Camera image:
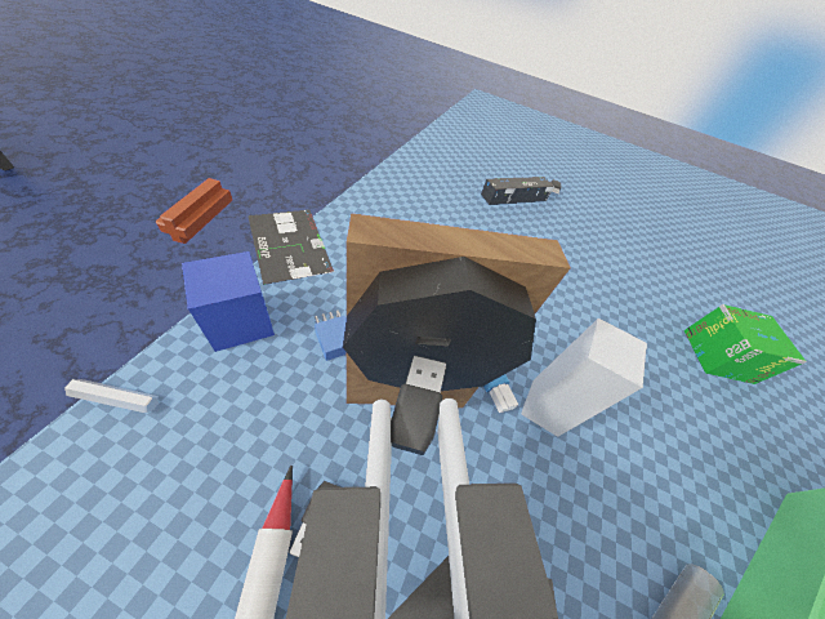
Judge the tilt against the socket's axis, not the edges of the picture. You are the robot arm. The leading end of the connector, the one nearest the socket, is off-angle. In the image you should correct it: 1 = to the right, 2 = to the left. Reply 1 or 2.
2
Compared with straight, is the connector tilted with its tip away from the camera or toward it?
It's tilted with its tip toward the camera.
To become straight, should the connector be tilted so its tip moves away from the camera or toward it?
It should be tilted so its tip moves away from the camera.
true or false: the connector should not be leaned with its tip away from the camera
false
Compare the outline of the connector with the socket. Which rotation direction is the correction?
Clockwise
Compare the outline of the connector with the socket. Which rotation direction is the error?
Counterclockwise
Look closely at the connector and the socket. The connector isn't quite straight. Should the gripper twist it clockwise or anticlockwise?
clockwise
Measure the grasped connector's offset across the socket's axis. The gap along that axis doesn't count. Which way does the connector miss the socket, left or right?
left
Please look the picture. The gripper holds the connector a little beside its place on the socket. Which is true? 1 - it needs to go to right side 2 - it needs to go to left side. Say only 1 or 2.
1
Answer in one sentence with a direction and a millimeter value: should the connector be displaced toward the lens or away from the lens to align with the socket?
It should be displaced 6.2 mm toward the lens.
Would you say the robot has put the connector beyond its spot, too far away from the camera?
Yes
